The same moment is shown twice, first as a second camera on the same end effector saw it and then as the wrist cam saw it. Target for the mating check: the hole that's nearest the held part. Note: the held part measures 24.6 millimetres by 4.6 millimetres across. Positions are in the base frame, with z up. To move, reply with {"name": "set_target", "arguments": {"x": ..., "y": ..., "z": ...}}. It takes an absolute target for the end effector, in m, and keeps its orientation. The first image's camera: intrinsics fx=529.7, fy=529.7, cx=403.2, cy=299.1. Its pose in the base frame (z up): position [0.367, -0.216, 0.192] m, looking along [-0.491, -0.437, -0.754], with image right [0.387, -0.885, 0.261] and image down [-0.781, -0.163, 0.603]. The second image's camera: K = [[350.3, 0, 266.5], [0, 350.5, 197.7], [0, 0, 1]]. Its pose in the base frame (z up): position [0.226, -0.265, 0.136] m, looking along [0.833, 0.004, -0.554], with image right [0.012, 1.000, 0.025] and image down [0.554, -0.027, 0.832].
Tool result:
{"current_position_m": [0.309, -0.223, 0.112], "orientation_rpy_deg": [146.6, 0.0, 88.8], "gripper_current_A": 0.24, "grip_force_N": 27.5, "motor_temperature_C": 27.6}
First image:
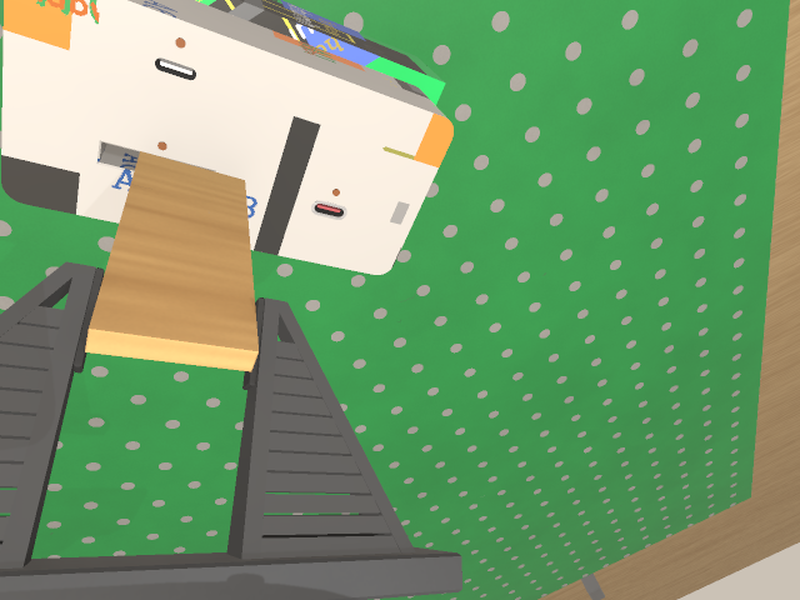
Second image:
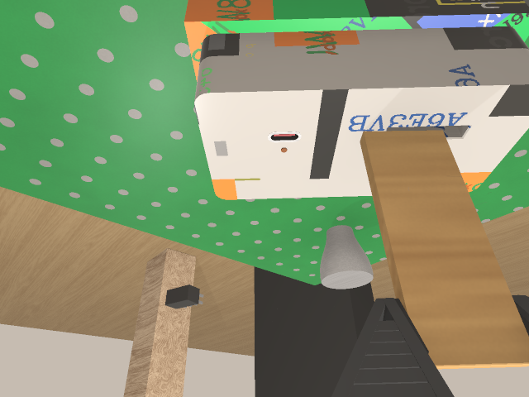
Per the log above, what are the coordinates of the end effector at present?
[0.309, -0.223, 0.112]
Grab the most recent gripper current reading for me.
0.24 A
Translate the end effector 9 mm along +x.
{"name": "set_target", "arguments": {"x": 0.318, "y": -0.223, "z": 0.112}}
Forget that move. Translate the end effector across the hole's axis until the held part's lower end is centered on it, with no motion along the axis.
{"name": "set_target", "arguments": {"x": 0.308, "y": -0.215, "z": 0.112}}
